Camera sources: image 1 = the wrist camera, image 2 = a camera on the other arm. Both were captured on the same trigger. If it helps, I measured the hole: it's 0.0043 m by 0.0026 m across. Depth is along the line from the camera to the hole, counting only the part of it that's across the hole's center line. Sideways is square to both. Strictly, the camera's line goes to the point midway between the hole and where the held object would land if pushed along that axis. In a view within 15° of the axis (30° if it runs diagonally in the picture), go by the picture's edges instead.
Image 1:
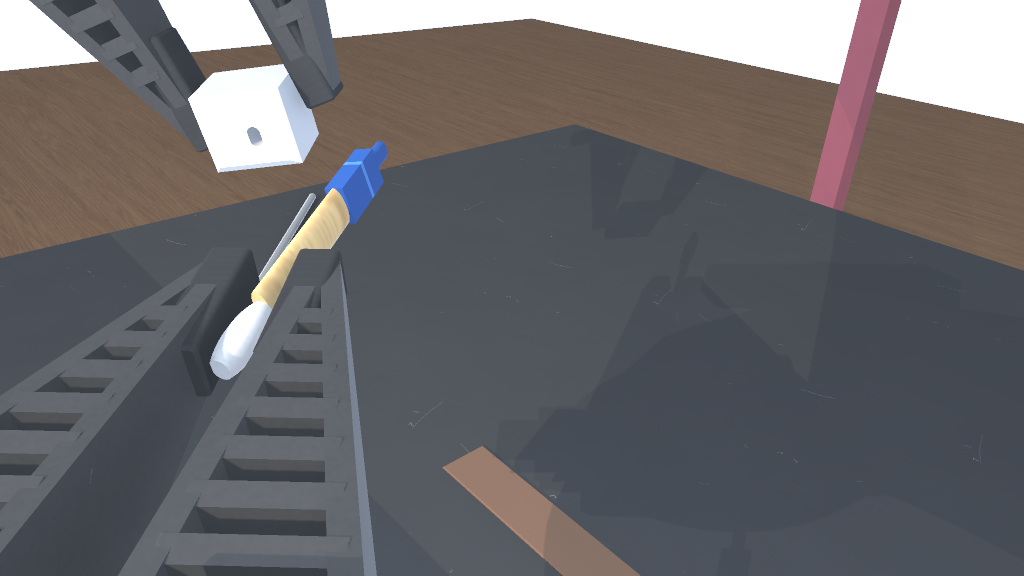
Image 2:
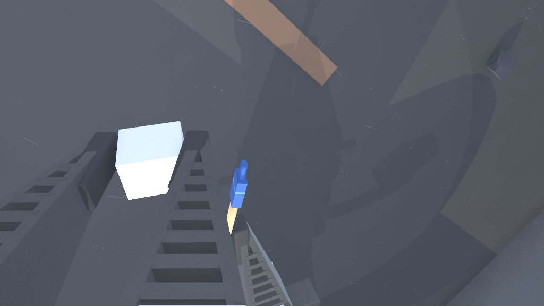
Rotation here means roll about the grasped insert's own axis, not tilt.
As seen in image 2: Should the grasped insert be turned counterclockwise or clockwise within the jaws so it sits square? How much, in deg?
11° counterclockwise
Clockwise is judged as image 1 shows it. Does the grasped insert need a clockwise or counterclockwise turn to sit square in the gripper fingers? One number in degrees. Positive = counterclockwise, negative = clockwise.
-11
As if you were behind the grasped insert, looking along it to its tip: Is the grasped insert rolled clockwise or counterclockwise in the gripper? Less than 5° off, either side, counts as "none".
counterclockwise
